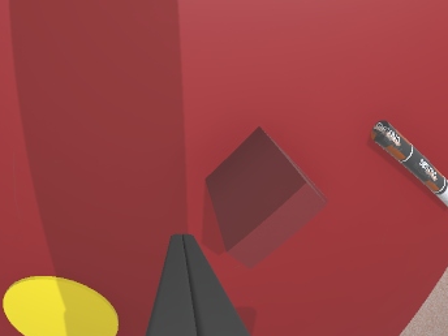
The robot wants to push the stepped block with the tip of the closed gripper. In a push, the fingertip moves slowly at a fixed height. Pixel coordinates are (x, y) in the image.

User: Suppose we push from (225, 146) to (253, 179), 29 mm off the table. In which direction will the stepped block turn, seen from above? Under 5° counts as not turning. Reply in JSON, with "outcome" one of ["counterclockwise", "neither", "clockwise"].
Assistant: {"outcome": "neither"}
